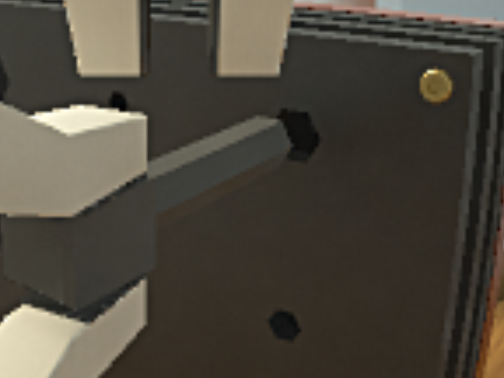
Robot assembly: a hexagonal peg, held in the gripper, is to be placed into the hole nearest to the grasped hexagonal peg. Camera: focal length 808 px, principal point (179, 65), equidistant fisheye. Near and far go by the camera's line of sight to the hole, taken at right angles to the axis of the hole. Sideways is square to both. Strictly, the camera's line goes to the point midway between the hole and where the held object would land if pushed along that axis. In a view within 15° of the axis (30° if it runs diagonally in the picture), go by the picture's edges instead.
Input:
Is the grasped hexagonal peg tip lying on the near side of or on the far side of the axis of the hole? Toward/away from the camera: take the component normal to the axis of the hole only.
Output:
Far side
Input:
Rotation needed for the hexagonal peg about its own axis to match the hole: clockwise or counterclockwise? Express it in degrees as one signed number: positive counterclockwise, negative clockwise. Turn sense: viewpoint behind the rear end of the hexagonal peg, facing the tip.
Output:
1.4
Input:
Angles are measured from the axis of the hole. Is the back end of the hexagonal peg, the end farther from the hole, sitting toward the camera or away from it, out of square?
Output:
Away from it
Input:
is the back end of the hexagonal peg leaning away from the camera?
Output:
yes
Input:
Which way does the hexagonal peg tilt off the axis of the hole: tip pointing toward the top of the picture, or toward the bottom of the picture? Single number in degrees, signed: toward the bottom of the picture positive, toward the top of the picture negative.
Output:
-0.5
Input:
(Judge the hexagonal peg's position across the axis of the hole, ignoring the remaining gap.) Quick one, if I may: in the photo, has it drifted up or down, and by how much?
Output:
Up, 1 mm
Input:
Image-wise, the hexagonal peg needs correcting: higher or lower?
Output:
Lower
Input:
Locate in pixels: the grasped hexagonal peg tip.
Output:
(269, 141)
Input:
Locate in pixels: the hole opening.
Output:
(294, 136)
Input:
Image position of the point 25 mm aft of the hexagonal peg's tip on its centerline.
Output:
(175, 184)
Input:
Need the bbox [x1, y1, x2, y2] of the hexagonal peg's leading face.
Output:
[247, 116, 291, 165]
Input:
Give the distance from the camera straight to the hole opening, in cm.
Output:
13.8 cm
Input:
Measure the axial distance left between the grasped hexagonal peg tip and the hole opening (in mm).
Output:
5
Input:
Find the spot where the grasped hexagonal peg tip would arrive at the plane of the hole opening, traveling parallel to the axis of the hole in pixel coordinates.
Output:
(284, 133)
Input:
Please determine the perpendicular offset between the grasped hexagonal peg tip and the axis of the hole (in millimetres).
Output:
2
